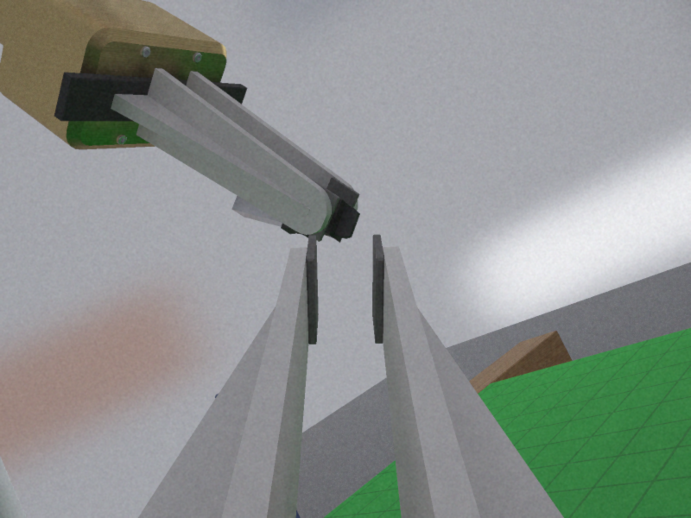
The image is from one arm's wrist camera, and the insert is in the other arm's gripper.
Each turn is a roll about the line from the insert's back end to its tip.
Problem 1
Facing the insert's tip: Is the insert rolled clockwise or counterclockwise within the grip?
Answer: Clockwise
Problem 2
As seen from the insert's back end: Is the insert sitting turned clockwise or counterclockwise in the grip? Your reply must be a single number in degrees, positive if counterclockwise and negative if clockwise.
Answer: +27
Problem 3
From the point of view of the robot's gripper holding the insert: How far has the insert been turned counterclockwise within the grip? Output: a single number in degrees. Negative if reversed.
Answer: +27
